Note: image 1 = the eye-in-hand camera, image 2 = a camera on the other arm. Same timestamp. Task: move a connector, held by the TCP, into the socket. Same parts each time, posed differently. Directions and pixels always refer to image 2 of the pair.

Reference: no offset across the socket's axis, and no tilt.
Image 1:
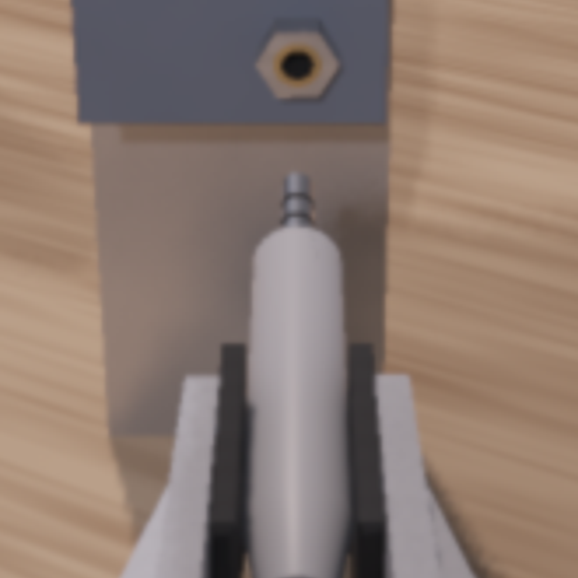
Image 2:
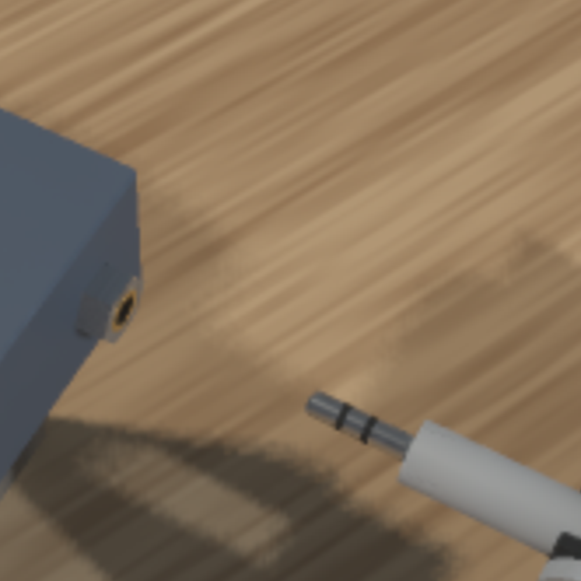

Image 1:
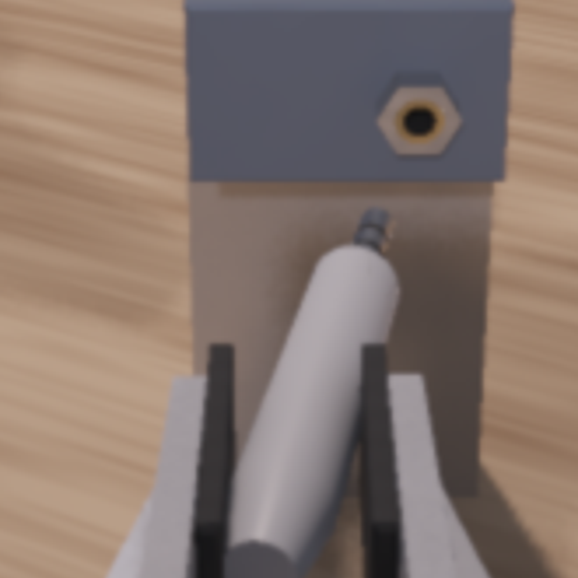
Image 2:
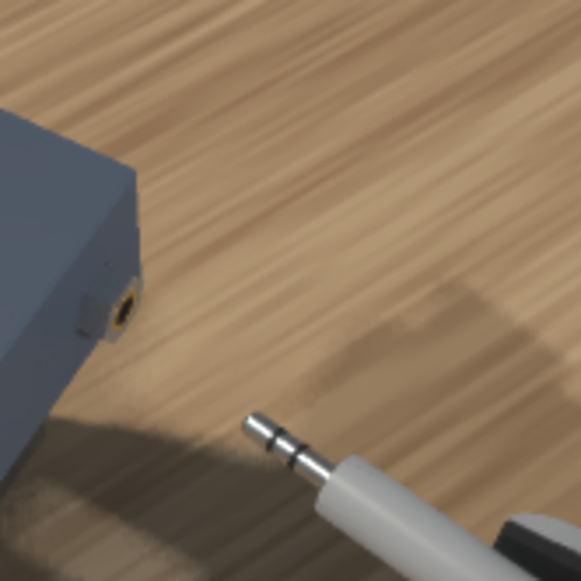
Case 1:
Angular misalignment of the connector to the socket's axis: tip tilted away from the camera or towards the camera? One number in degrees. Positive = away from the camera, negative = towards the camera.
10

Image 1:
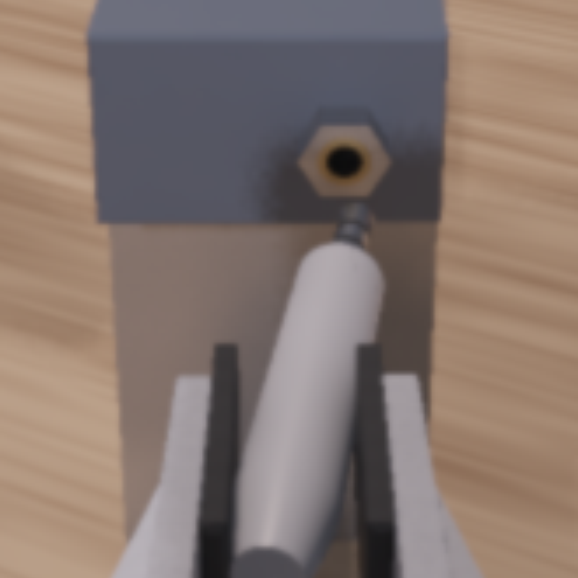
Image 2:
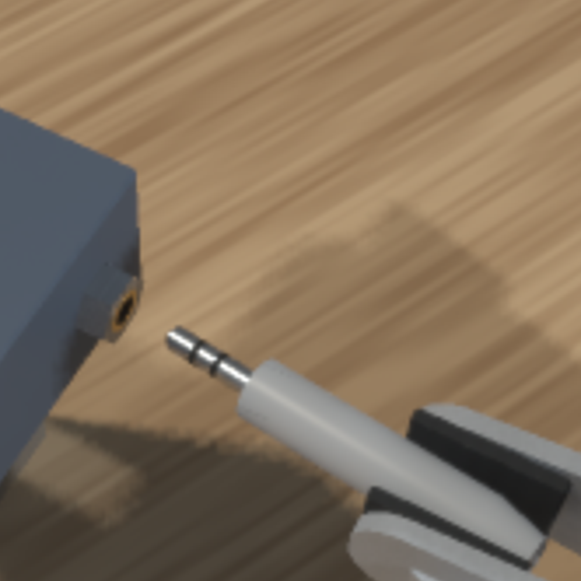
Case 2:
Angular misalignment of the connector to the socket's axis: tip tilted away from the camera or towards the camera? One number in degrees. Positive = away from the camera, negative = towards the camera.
9

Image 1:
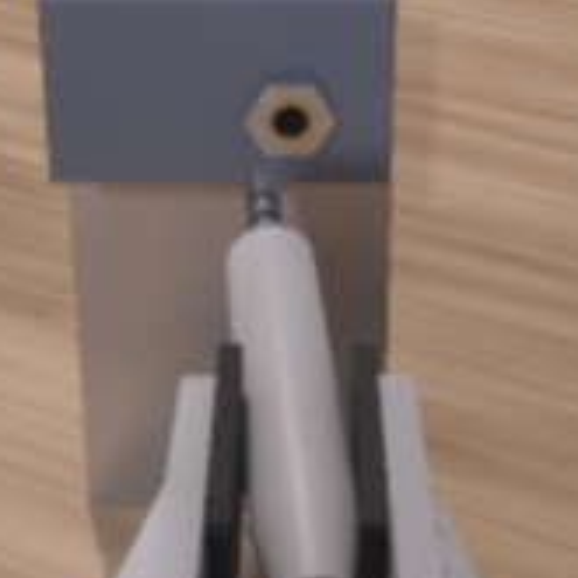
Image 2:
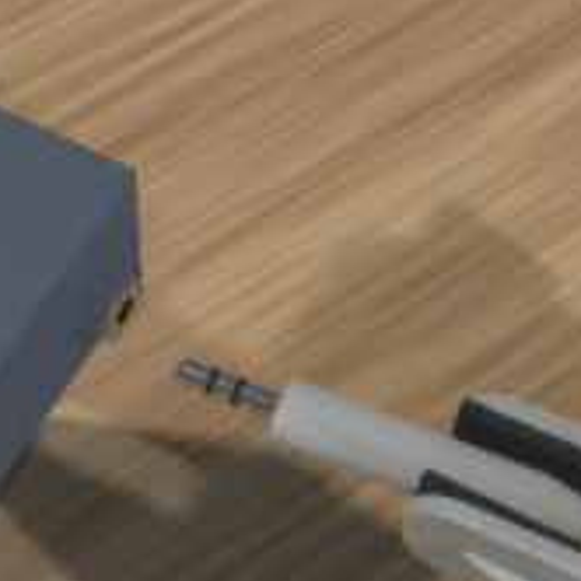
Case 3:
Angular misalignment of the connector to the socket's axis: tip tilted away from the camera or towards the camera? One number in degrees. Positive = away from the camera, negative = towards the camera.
-3

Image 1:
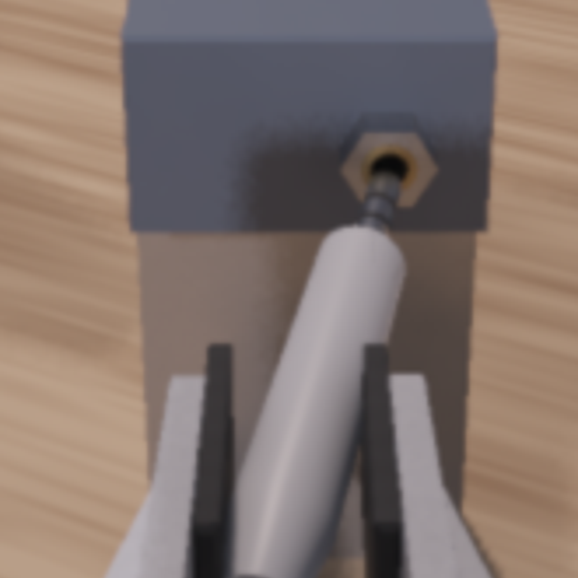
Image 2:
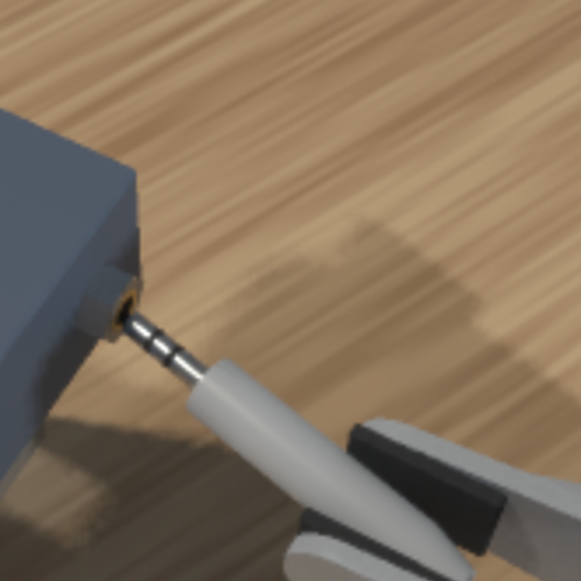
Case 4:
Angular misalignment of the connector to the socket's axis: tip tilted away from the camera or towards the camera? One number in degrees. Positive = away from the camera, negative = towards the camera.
5

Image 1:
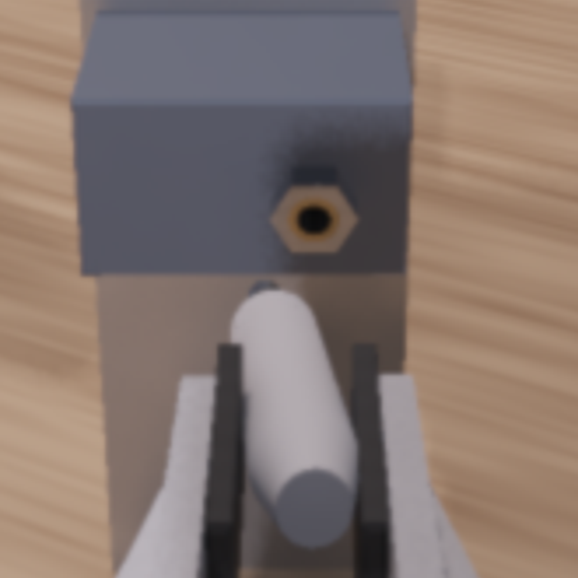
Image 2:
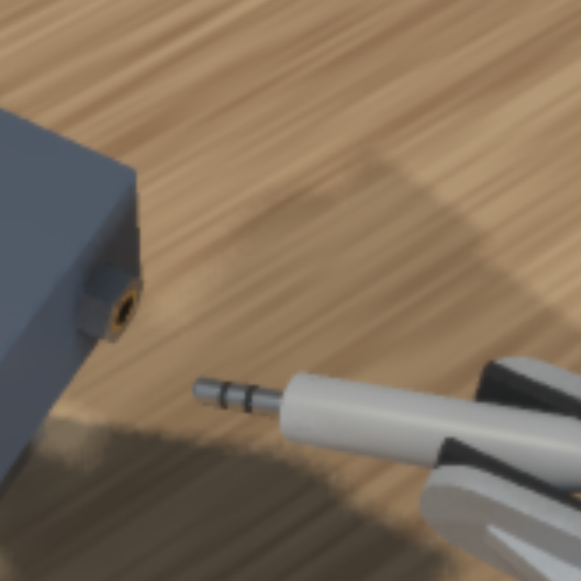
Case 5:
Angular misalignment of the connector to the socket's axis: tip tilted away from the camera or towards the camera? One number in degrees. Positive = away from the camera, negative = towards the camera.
17
